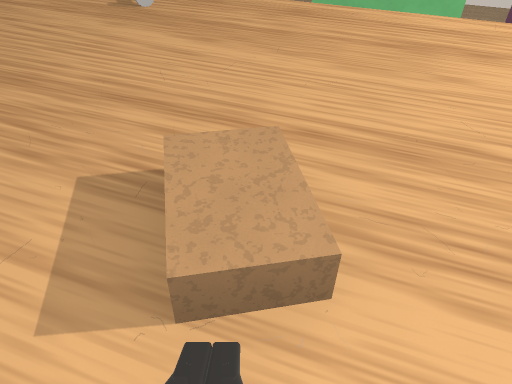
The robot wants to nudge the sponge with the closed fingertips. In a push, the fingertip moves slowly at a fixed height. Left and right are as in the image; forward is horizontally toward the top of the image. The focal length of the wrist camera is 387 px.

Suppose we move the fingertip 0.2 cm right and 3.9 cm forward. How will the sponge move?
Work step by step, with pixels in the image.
The push goes from (212, 370) to (226, 264).
In the image, it goes mostly up.
The center of mass is at (236, 206). Projected to the push's height, it's at (236, 200).
The push's line passes through the center of mass.
Pushing up, through the center of mass, slides it with almost no turn.
Answer: It slides along with almost no turn.
